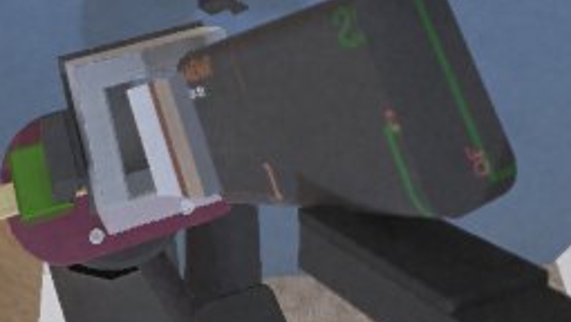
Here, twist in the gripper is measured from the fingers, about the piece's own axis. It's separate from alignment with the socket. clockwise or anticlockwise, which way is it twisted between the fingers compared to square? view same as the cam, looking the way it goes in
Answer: anticlockwise
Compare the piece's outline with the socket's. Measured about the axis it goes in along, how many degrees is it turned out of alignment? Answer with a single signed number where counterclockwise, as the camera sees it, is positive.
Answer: +2 degrees
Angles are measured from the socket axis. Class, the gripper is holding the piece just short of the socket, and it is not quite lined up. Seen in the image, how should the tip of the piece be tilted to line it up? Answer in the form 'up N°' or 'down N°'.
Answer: up 10°
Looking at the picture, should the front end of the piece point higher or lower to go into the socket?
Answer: higher
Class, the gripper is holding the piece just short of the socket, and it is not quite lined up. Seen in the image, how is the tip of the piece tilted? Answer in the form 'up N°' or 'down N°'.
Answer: down 10°
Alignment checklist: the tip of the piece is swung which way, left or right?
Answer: left
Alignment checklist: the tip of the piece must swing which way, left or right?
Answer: right
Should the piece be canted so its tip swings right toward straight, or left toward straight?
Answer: Right
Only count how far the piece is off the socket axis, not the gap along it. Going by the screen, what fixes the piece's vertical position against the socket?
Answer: Bring it lower
